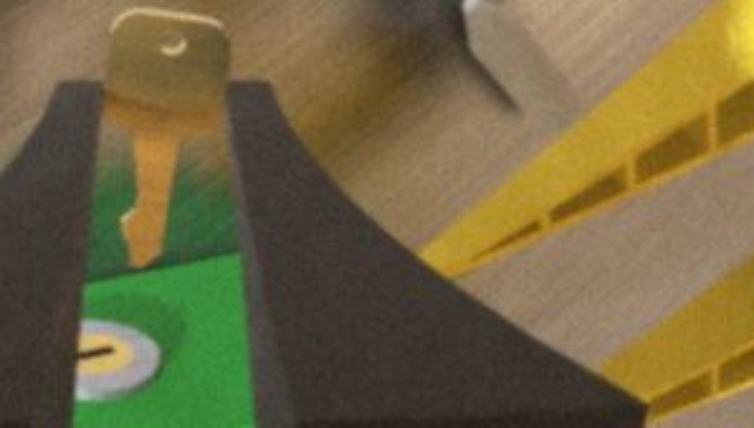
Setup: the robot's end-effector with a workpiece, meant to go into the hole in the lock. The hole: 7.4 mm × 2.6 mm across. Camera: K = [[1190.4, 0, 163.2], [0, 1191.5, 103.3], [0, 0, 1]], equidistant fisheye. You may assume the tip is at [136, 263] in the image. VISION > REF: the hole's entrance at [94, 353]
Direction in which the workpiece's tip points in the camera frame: [-0.15, 0.94, 0.29]

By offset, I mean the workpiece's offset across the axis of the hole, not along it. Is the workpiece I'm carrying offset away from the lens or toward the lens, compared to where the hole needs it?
It's offset toward the lens.
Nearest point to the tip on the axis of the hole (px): [98, 252]

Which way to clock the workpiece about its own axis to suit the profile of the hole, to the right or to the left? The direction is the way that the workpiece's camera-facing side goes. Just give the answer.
Right

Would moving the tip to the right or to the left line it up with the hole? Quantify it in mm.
6.2 mm left

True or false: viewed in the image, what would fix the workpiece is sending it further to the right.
False
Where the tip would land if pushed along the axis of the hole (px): [130, 365]

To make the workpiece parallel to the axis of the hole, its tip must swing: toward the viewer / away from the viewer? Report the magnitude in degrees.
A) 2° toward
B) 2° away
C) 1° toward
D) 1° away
B

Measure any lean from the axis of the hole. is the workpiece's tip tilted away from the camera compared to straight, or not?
no
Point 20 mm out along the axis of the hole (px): [98, 249]

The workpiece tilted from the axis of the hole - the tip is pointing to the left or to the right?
Left

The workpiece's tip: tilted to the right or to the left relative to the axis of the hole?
Left
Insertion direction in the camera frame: [-0.06, 0.94, 0.34]
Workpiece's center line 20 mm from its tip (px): [154, 148]
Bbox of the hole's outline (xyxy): [71, 345, 117, 361]
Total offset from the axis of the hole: 7.0 mm
